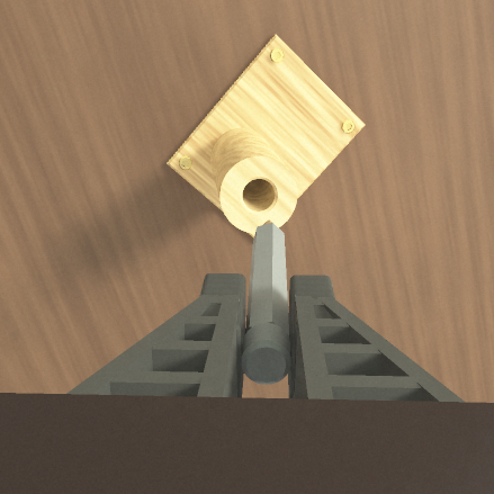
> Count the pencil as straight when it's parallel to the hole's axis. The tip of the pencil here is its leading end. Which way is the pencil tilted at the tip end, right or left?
Right
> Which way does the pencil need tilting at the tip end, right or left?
Left
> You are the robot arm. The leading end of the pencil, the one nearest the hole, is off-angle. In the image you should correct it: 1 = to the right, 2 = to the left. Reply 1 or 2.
2
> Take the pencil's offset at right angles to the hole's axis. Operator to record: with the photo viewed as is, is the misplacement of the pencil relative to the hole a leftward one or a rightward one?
Rightward
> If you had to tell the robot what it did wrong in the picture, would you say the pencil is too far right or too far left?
I'd say it's too far right.
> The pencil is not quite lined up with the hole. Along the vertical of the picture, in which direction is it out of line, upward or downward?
Downward
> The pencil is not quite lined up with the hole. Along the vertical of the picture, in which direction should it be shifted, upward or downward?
Upward
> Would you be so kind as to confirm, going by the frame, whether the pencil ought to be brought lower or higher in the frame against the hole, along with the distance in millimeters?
Higher, 3.3 mm
